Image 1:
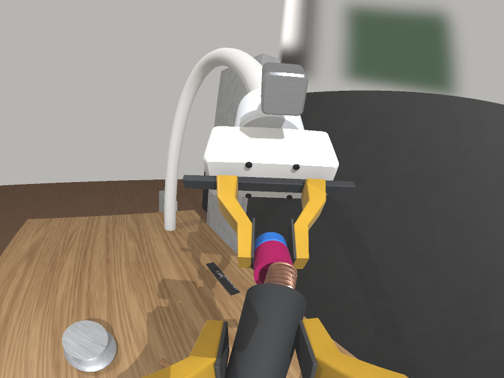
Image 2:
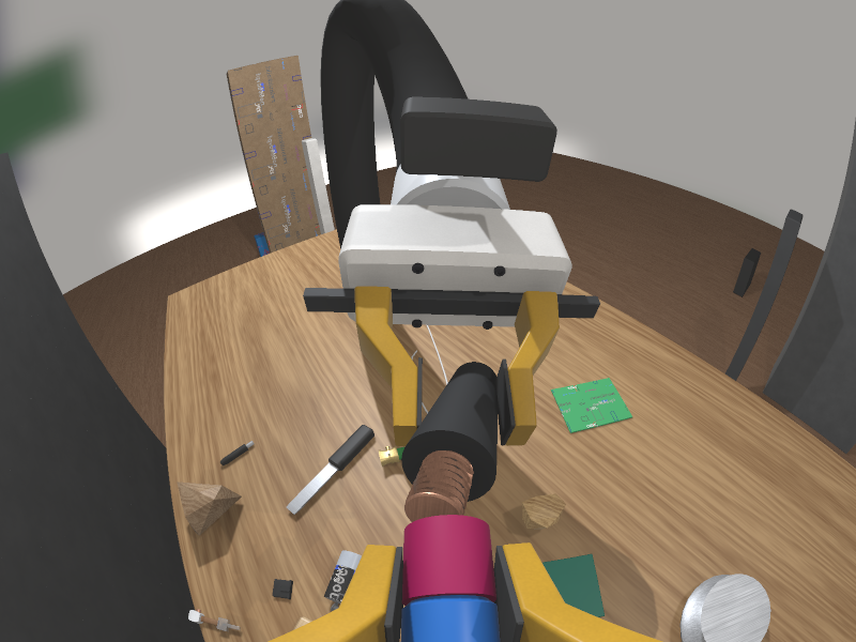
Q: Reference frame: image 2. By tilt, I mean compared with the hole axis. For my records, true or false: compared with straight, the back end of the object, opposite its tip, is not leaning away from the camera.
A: False
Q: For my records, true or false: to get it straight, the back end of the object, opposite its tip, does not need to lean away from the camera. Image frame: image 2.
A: True
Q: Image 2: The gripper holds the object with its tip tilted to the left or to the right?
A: The tip is tilted to the left.
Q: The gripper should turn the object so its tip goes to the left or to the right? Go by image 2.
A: So the tip goes to the right.
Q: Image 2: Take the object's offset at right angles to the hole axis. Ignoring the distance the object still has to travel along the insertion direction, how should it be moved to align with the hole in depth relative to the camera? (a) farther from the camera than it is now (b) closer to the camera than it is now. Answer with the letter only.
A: a
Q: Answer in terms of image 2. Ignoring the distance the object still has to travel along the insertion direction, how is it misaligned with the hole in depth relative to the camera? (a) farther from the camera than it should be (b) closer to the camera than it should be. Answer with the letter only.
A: b
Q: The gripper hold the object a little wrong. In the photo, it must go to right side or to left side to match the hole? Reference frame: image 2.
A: Right side
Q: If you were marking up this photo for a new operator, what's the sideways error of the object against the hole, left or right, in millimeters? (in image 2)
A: Left, 4 mm
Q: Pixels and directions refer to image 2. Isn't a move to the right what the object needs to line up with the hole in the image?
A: Yes
